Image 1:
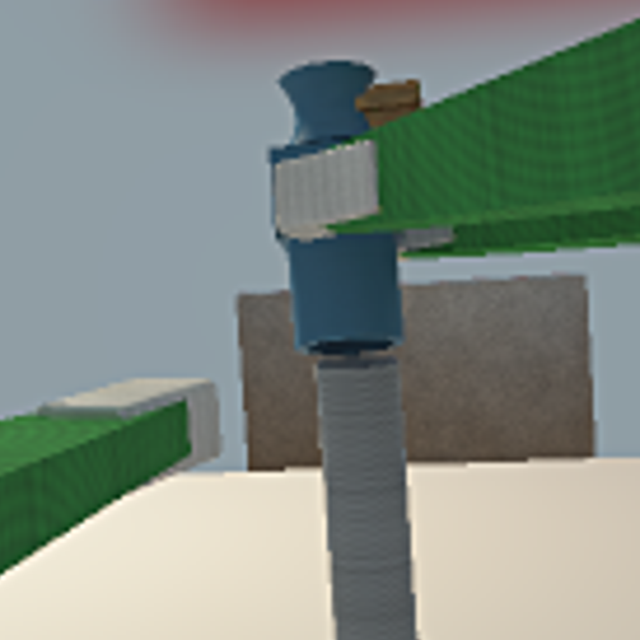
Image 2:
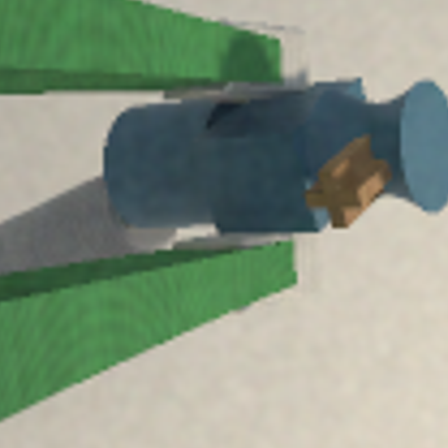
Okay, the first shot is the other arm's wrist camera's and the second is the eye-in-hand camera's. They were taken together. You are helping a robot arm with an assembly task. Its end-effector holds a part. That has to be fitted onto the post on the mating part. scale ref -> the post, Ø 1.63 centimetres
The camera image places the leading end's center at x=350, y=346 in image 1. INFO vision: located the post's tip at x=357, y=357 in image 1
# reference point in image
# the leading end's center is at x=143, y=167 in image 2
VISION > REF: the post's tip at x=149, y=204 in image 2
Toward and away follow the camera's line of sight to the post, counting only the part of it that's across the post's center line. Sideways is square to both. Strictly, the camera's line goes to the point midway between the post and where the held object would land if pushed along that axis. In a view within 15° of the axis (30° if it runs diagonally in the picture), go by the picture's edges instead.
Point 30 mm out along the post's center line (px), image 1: x=346, y=202
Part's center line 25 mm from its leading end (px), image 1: x=339, y=218
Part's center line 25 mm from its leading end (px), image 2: x=266, y=157
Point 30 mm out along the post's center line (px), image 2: x=272, y=152
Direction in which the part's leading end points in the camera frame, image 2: [-0.88, 0.02, 0.47]
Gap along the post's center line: 3 mm
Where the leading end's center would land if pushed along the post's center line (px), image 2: x=132, y=172
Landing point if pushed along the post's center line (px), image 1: x=351, y=361
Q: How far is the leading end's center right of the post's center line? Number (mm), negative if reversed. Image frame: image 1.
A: -1
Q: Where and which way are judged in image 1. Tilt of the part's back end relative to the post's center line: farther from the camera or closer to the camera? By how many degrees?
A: 16 degrees farther
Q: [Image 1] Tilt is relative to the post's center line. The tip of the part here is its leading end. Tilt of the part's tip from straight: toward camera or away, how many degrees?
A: Toward, 16°
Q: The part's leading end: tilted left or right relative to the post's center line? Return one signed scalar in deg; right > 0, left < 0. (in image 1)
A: 1
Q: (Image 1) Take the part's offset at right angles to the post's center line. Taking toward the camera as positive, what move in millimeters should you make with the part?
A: -6 mm
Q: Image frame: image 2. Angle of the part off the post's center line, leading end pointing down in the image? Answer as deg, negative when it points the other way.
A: -15
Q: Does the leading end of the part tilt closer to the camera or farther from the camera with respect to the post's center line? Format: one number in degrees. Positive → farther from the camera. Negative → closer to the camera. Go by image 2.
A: -6
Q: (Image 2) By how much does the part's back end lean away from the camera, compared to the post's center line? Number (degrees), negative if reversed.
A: 6
